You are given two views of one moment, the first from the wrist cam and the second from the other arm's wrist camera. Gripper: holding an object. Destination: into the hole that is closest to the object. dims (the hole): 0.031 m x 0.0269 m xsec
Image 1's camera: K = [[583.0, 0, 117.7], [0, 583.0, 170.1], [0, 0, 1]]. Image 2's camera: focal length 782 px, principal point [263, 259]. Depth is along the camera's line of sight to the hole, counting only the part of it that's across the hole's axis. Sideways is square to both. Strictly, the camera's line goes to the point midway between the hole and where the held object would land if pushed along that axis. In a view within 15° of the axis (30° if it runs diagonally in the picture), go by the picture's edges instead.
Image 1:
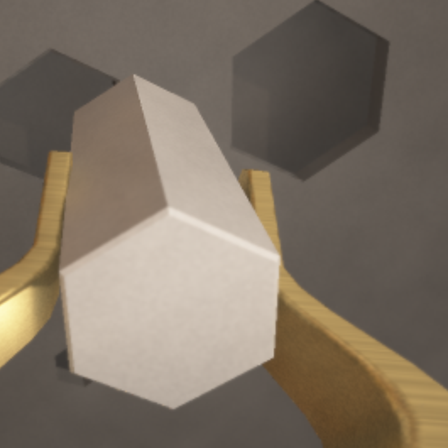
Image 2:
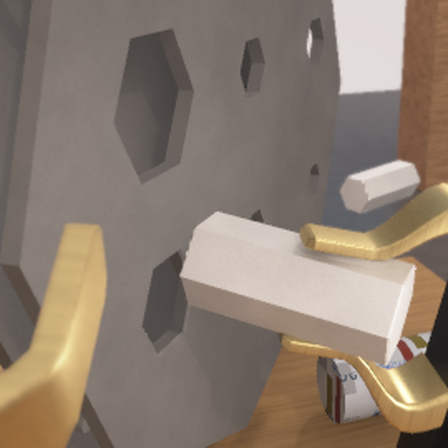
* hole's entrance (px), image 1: [57, 123]
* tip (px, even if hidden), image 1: [135, 139]
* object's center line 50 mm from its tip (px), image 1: [162, 273]
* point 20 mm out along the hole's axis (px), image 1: [66, 155]
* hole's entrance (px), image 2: [170, 302]
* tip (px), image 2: [201, 257]
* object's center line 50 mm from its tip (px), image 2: [368, 305]
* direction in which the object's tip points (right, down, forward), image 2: [-0.92, -0.26, 0.29]
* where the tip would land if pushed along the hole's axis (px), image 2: [170, 252]
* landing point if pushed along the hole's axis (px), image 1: [126, 125]
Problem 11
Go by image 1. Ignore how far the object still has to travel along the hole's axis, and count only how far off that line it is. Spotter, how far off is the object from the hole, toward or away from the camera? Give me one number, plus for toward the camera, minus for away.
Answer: -7 mm
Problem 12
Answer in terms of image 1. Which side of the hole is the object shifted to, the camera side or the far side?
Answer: The far side, 7 mm.
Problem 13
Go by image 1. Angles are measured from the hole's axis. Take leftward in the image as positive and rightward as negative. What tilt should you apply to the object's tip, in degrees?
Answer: 8°
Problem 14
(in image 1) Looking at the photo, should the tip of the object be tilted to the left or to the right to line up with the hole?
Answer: To the left.
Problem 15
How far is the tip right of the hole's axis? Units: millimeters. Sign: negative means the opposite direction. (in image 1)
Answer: 14
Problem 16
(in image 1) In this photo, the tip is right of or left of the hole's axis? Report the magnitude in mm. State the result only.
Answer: right, 14 mm
